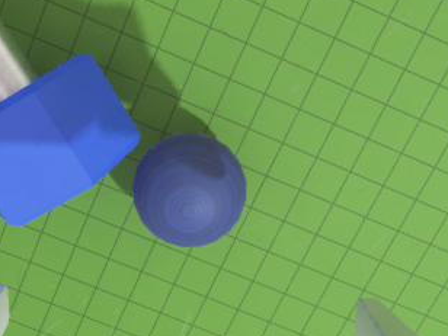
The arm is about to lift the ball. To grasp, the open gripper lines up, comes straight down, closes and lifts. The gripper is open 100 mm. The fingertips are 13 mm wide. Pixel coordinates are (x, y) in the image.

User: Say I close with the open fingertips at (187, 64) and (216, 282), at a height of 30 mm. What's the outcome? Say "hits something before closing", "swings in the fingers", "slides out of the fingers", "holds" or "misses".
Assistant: holds
